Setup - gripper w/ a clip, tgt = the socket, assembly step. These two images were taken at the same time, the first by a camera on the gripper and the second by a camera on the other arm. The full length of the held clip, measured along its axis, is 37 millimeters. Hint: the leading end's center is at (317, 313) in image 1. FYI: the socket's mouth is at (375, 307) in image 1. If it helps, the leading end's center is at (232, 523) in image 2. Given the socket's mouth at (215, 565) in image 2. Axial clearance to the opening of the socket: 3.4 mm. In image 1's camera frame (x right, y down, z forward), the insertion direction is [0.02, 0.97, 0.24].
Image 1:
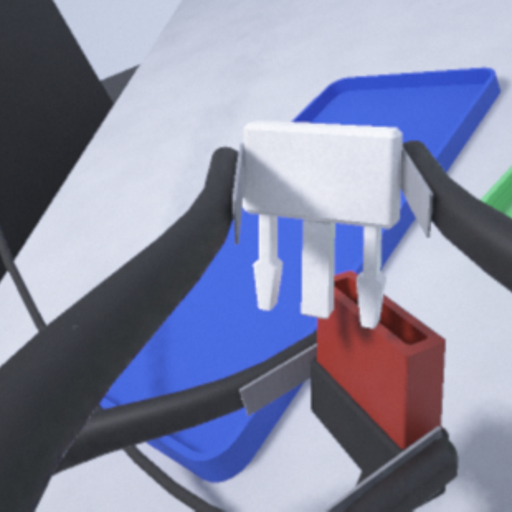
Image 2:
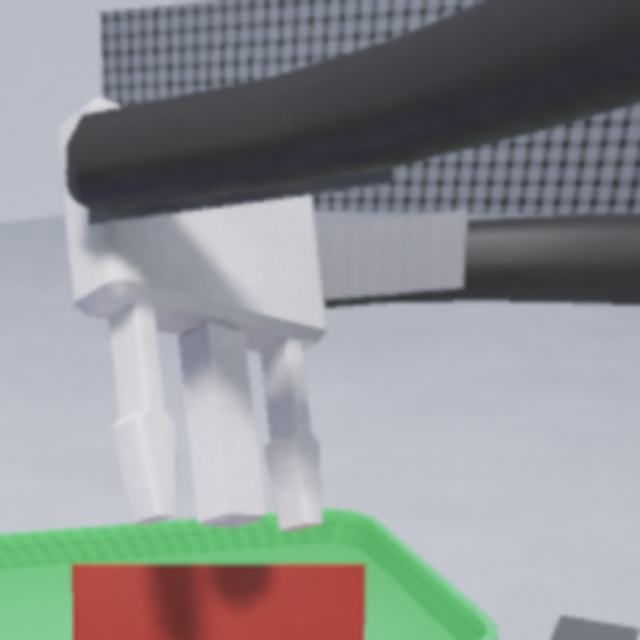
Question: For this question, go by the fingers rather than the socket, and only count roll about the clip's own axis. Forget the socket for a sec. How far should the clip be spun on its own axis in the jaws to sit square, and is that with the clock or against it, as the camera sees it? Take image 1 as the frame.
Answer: 21.2 degrees against the clock

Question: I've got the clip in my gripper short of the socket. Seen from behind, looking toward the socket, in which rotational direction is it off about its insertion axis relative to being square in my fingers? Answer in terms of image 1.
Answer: Clockwise

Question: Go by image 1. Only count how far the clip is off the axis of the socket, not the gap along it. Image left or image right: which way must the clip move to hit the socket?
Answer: Image right

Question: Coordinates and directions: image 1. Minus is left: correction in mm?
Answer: 11 mm

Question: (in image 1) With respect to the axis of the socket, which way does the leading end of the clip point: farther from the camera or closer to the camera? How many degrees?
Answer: 8.1° closer

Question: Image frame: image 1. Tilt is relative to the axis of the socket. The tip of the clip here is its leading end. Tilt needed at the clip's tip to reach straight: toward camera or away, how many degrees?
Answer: Away, 8.1°

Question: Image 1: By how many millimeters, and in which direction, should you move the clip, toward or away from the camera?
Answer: 9 mm away from the camera

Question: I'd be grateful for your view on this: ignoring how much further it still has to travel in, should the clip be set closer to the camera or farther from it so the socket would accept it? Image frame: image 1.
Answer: farther

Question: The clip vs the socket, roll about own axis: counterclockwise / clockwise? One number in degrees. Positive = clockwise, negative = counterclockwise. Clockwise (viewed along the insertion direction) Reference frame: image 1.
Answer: -41.4

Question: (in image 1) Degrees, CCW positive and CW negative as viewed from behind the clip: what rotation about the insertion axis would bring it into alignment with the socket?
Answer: -41.4°
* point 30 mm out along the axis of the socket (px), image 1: (378, 169)
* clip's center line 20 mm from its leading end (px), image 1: (319, 212)
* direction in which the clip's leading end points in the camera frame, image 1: [-0.01, 0.99, 0.10]
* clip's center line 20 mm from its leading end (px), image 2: (209, 320)
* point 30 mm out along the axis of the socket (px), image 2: (217, 288)
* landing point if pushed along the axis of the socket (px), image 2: (232, 559)
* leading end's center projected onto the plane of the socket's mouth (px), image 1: (317, 329)
